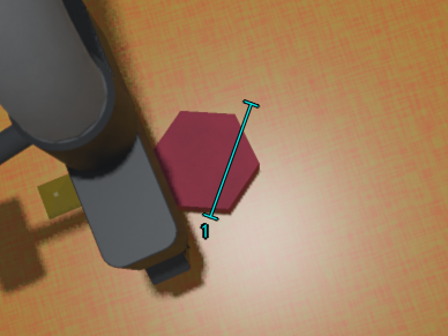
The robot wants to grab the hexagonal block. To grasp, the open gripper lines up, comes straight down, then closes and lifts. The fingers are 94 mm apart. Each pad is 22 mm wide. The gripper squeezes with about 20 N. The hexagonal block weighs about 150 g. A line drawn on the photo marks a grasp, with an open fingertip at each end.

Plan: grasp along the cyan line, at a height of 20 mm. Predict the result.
It's held firmly, and lifts cleanly.
